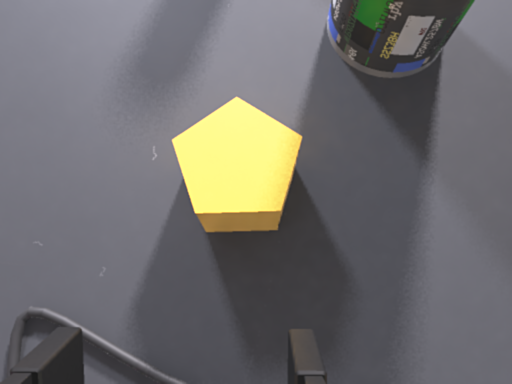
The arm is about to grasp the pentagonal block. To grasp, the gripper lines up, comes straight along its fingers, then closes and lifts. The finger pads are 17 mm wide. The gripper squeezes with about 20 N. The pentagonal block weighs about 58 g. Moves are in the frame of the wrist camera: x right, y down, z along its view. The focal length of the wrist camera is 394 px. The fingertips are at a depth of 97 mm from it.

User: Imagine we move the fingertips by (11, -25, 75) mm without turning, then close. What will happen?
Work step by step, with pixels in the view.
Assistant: Open fingertips: (184, 232) and (298, 233)
Their height above the table: 14 mm
Way in: clear.
The fingers overlap it by 9 mm from their tips.
Width at the pads: 35 mm
Once gripped, the pads press on it about 20° from head-on.
Weight: about 58 g
Center of mass: (239, 172)
The pads can hold that.
Answer: It's held firmly, and lifts cleanly.

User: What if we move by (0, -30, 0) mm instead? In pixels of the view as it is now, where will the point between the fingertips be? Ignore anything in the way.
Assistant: (185, 244)

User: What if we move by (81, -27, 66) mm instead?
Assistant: (408, 230)
